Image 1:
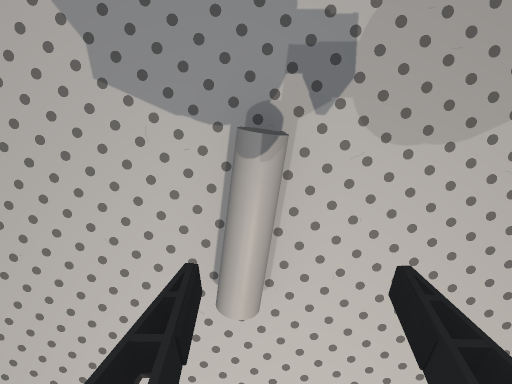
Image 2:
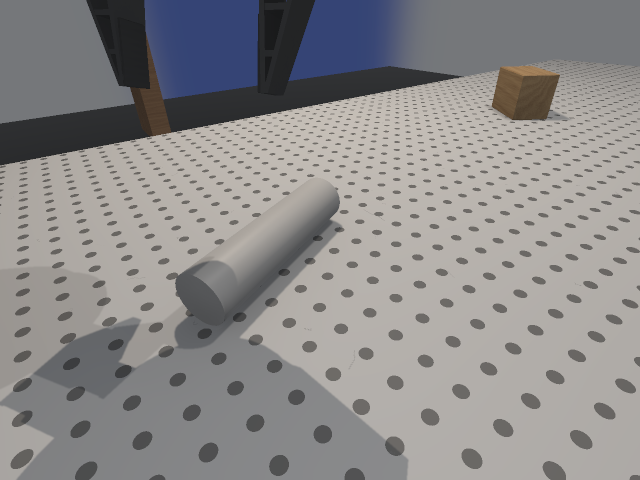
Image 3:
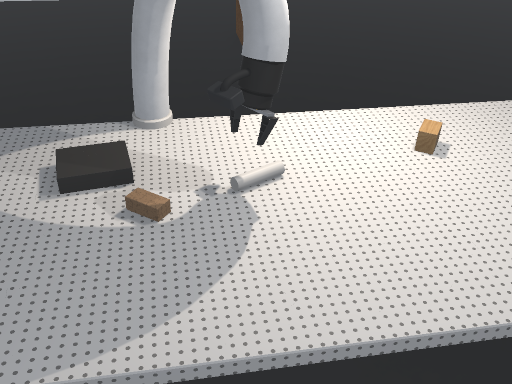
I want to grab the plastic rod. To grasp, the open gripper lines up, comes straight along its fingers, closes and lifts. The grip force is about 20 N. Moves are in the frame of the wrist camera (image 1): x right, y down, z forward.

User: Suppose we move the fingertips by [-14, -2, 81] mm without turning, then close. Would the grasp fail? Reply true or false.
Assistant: false
